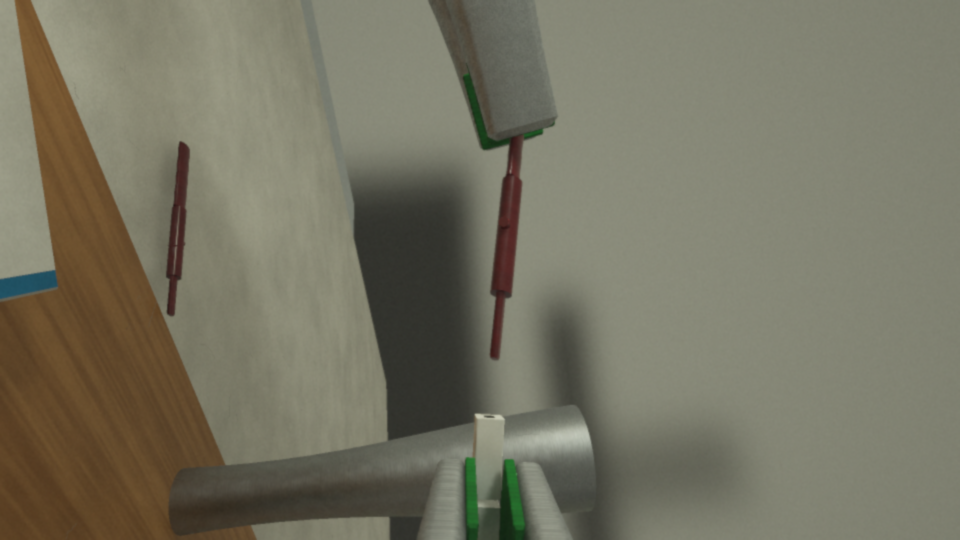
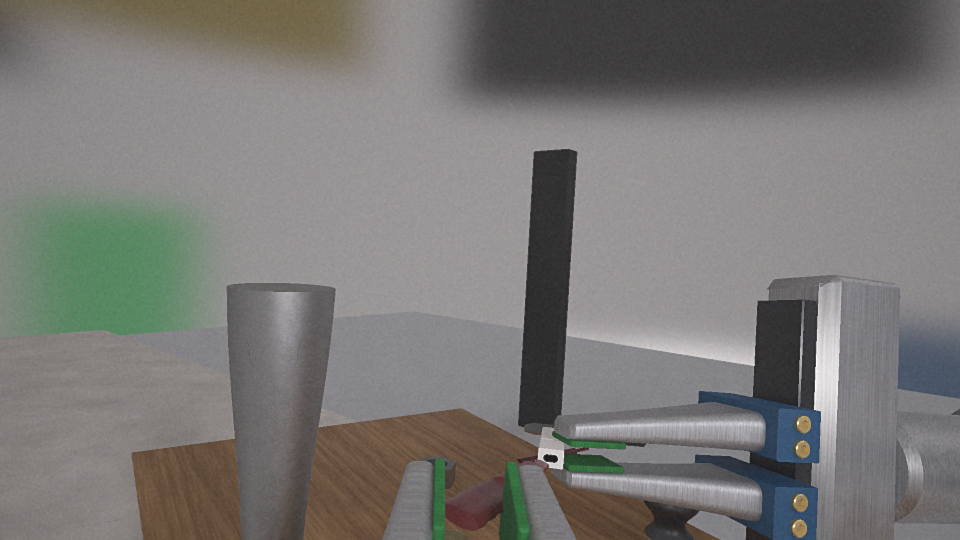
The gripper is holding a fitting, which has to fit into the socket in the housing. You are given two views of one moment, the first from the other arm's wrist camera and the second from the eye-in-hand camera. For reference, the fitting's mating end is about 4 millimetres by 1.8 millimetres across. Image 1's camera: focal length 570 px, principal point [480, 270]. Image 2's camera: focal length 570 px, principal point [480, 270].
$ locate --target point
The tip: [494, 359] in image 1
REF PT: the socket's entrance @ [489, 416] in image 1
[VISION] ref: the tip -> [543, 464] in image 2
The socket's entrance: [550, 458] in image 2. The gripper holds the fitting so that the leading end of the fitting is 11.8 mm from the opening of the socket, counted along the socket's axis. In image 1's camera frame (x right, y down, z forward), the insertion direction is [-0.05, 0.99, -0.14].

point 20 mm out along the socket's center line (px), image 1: [494, 319]
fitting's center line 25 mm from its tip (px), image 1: [505, 249]
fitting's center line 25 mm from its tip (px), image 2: [522, 477]
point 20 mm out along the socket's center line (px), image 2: [549, 474]
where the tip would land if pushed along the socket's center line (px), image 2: [544, 455]
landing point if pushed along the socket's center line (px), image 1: [491, 415]
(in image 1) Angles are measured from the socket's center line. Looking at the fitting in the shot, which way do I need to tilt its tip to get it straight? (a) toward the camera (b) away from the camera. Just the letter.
b
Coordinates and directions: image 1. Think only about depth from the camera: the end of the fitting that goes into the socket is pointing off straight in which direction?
Toward the camera
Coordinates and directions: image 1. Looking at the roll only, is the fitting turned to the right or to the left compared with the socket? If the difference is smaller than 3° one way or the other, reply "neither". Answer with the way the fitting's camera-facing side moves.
left
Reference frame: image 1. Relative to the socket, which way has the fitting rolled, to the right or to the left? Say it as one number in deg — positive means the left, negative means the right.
17
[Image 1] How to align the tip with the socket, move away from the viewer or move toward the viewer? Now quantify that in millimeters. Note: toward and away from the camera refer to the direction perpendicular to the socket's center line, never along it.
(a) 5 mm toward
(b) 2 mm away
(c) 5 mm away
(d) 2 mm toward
d
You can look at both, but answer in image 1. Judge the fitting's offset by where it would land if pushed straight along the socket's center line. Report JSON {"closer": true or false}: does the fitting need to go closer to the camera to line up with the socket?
{"closer": true}
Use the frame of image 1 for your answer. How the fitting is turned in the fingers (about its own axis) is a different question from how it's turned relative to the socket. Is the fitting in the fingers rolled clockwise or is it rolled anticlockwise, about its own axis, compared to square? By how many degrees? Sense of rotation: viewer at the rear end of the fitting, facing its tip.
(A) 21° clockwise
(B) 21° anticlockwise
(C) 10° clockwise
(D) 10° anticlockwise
A
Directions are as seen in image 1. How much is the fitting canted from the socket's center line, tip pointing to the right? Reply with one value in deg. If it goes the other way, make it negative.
-3
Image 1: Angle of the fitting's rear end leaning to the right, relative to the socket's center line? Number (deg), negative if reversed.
3
